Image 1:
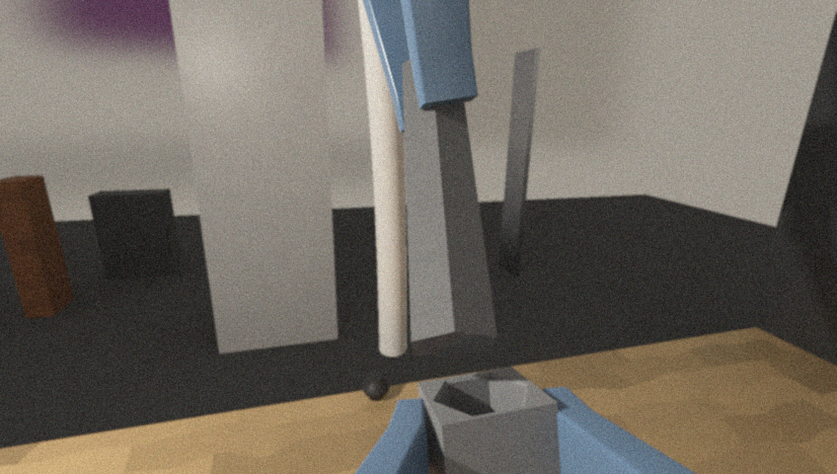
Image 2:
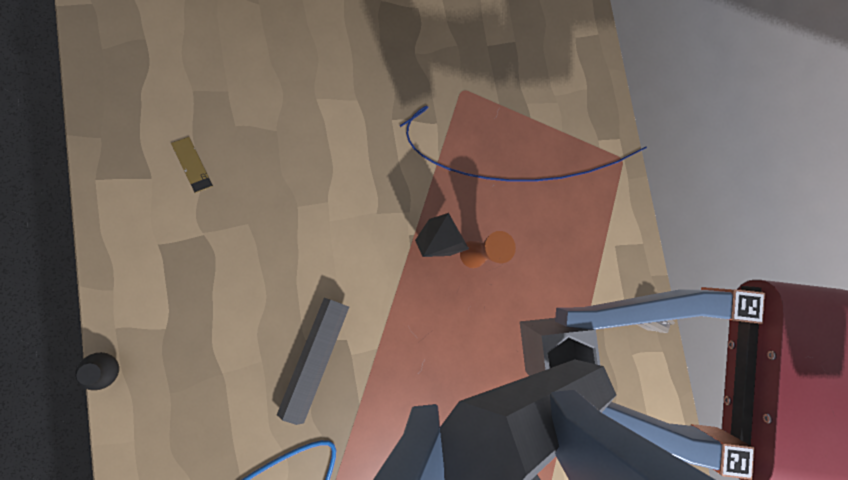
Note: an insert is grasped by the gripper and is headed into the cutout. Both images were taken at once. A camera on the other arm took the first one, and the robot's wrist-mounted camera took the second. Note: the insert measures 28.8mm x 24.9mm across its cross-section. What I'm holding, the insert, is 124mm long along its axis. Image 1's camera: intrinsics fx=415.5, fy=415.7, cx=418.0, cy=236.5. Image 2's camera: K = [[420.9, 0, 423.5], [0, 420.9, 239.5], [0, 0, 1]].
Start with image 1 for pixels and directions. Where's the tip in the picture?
(453, 346)

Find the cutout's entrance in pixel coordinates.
(481, 391)

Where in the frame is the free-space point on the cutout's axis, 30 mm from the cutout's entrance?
(474, 297)

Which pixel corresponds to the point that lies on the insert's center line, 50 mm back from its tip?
(442, 209)

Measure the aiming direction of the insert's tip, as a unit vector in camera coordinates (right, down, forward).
[0.04, 0.86, -0.50]

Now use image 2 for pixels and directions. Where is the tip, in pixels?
(586, 387)

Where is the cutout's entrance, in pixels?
(572, 364)

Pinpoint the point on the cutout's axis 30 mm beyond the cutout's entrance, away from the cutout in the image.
(593, 378)

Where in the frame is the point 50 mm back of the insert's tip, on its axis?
(557, 405)

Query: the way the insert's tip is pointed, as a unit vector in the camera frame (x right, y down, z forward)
[0.56, 0.14, 0.82]

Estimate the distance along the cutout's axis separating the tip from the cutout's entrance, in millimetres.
16.1 mm

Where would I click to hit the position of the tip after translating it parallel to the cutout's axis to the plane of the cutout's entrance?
(575, 378)

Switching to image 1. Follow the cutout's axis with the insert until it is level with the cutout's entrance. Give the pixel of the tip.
(457, 397)

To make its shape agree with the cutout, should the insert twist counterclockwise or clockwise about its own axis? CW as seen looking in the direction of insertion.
clockwise

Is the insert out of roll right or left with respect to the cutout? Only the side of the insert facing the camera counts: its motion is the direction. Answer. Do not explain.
right

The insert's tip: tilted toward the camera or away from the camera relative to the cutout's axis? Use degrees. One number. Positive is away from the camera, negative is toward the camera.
-33.5

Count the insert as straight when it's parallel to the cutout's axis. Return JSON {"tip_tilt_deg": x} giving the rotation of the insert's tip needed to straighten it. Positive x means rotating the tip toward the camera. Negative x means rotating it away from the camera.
{"tip_tilt_deg": -33.5}

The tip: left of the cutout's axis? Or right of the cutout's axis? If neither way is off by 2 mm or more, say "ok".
left

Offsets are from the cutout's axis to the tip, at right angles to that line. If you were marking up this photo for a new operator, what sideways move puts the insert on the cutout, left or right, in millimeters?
Right, 7.4 mm

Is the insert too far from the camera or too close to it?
Too close to the camera, by 3.1 mm.

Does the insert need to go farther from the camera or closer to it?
Farther from the camera, by 3.1 mm.

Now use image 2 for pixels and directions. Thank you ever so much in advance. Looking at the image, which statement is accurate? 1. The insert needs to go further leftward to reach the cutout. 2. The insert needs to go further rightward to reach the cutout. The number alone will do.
1

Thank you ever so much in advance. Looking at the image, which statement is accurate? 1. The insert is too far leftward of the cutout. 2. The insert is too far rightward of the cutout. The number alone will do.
2

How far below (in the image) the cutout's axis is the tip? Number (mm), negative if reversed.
7.9
